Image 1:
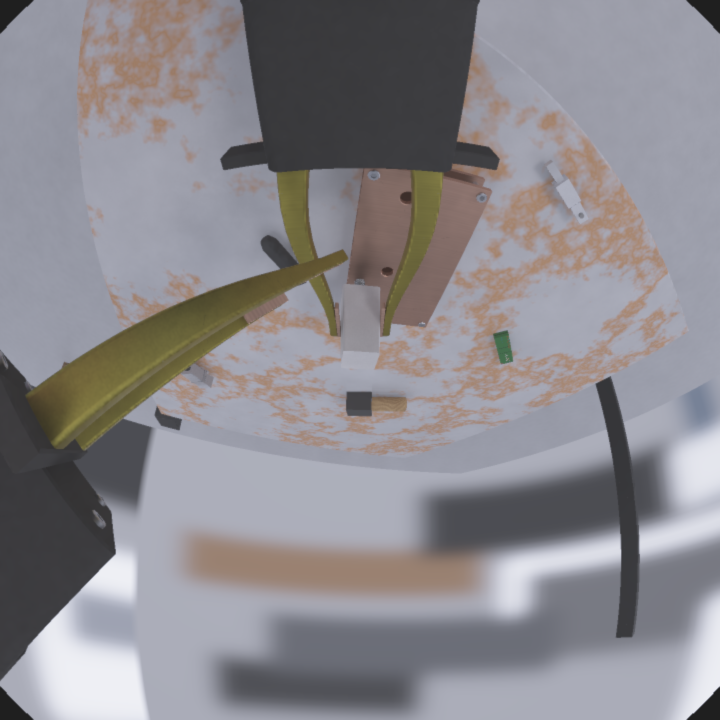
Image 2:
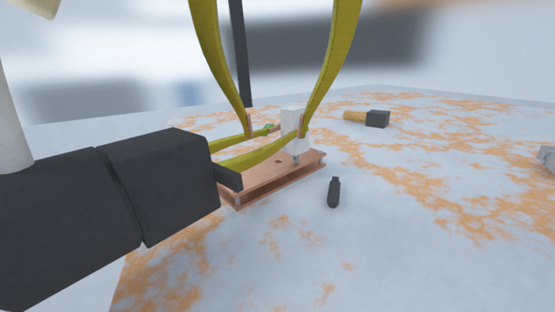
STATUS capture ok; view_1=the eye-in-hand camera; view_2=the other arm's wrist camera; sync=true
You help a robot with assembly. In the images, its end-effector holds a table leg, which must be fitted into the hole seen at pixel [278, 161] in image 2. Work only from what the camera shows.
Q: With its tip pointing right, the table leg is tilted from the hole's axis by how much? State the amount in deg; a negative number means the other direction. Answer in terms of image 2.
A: 1

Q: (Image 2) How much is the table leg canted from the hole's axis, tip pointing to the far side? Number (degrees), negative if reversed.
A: -1

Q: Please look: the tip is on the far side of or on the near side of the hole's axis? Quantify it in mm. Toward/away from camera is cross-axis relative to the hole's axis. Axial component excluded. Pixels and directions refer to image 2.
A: 5.8 mm to the near side

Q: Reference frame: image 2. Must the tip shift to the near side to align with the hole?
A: No

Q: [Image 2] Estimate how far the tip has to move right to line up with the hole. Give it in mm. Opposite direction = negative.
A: -21.9

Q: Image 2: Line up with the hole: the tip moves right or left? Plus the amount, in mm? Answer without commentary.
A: 21.9 mm left

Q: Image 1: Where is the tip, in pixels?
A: [359, 282]

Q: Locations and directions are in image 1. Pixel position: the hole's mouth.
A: [387, 272]

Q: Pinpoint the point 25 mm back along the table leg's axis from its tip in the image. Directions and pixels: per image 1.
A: [359, 307]

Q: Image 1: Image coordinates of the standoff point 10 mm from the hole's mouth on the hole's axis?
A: [387, 281]

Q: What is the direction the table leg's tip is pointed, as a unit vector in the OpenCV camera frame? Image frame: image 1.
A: [0.00, -0.87, 0.49]

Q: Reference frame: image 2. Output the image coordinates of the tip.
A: [295, 161]

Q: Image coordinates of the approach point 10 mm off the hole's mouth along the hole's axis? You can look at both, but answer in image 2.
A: [278, 154]

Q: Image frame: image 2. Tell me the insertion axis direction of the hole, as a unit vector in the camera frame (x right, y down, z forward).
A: [0.06, 0.91, 0.41]

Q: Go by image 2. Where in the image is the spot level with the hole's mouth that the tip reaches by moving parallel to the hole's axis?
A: [295, 162]

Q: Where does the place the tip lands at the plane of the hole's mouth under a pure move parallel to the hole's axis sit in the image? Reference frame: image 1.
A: [359, 280]

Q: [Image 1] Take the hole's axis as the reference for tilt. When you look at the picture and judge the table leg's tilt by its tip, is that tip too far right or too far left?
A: The tip is too far left.

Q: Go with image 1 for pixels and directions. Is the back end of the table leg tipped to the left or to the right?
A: right

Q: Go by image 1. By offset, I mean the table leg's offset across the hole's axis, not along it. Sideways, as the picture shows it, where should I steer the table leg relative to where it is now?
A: Further right

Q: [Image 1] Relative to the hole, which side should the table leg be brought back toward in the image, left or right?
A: Right

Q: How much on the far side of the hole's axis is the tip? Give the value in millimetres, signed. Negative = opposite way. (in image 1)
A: 9.5

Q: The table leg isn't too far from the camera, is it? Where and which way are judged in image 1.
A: Yes, it is.
